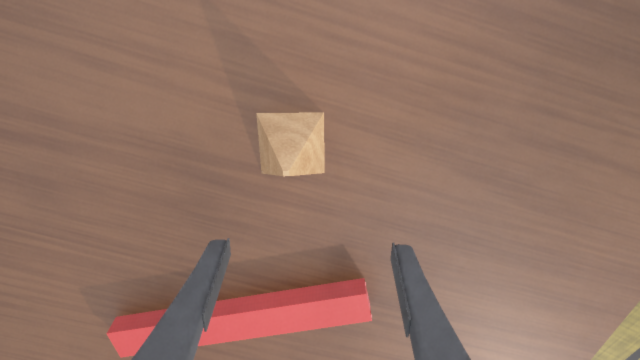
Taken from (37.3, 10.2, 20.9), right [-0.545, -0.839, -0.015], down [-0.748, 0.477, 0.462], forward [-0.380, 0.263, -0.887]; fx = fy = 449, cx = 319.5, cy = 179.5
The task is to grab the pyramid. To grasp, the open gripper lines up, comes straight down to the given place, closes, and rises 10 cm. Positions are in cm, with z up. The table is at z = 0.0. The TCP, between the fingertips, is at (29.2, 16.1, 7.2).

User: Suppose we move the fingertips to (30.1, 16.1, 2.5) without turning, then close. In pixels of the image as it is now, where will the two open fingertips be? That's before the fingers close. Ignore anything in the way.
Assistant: (237, 171) and (368, 175)

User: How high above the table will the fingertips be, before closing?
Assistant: 2.5 cm

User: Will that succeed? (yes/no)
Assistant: yes
